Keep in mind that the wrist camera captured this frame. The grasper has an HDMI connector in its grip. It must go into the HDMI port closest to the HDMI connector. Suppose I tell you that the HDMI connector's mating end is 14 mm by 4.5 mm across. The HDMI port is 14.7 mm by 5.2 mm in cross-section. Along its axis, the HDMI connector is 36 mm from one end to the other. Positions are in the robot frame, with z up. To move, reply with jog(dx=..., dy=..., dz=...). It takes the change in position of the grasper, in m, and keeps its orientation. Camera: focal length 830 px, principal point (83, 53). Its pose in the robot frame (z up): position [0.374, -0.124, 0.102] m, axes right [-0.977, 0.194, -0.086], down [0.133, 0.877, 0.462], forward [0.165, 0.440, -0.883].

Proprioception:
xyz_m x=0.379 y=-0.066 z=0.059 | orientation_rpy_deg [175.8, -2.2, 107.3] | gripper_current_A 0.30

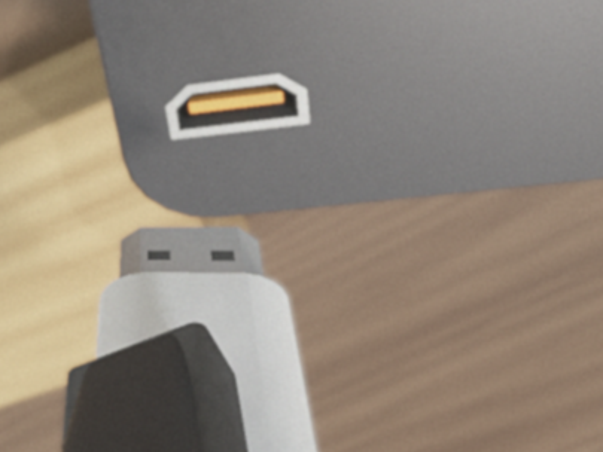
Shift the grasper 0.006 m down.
jog(dx=0.000, dy=0.000, dz=-0.006)
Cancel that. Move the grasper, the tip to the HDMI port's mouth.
jog(dx=-0.007, dy=-0.003, dz=-0.020)
